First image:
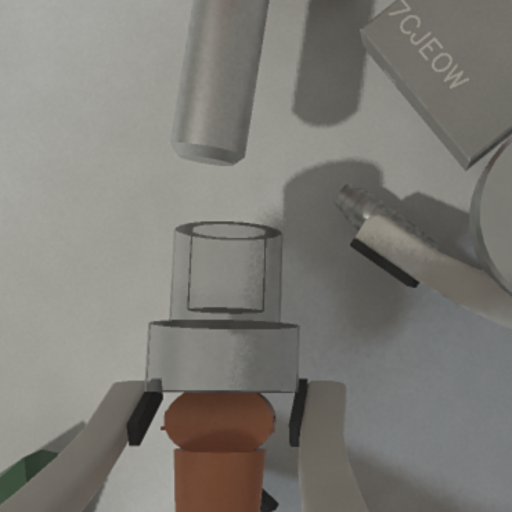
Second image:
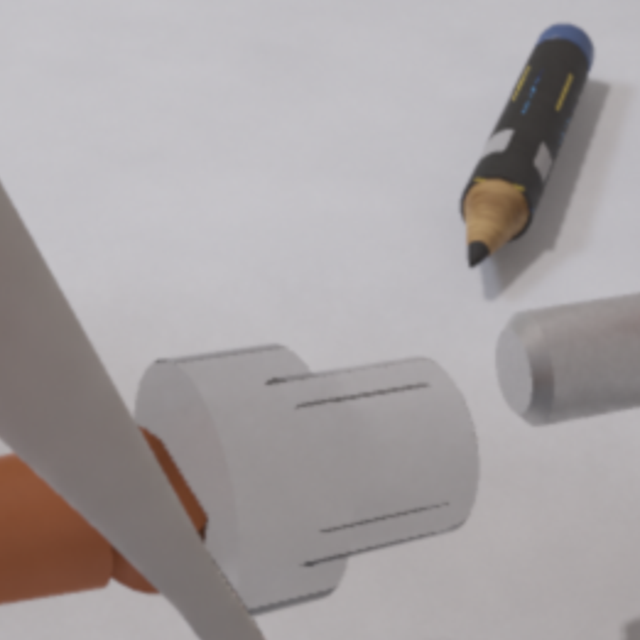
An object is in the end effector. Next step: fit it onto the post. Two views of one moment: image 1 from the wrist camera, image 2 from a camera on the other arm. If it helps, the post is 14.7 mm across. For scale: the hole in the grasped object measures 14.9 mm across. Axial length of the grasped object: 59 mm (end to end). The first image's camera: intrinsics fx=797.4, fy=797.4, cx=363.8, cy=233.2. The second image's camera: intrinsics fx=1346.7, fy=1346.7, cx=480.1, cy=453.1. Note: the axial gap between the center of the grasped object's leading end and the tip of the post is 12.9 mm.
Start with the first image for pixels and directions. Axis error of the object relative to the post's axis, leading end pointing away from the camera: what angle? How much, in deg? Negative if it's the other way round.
8.6

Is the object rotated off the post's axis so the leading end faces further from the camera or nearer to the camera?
Further

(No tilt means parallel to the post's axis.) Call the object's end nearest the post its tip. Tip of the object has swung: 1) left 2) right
1

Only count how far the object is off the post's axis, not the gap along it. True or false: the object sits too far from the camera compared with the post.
True

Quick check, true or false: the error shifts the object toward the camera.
False
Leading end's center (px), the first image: [229, 231]
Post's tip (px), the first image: [206, 160]
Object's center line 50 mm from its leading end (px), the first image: [218, 492]
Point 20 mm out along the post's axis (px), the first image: [190, 261]
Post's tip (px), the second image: [513, 371]
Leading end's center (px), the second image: [430, 444]
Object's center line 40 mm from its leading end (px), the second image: [104, 509]
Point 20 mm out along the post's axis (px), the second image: [360, 398]
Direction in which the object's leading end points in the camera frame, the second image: [0.83, -0.17, 0.53]
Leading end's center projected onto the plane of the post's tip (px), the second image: [527, 426]
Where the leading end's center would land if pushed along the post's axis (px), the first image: [239, 167]

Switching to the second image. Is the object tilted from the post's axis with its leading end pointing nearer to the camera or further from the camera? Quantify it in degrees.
Further, 10.5 degrees
